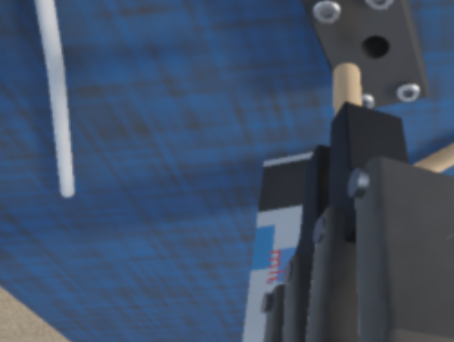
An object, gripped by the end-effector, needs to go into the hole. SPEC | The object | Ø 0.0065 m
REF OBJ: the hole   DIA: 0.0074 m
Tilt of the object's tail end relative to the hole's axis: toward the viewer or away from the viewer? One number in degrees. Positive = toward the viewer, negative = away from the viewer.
2
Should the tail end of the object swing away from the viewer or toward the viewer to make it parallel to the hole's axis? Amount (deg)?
away, 2°
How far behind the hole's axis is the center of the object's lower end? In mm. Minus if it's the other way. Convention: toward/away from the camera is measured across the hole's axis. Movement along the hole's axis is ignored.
2.5
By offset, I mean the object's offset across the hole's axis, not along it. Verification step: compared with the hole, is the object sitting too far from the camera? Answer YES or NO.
YES
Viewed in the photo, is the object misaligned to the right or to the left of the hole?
Left
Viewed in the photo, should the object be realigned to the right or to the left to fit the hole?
Right
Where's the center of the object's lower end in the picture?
(346, 73)
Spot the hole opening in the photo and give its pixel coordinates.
(375, 47)
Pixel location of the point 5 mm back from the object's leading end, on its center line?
(347, 86)
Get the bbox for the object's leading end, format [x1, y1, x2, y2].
[333, 63, 359, 83]
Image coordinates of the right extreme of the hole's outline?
(389, 46)
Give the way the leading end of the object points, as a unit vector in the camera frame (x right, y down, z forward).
[-0.03, -0.72, 0.69]
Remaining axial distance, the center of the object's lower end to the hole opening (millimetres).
6.8 mm
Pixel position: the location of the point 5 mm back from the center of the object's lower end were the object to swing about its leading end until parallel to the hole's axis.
(346, 87)
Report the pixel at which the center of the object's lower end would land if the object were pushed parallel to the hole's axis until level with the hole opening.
(346, 56)
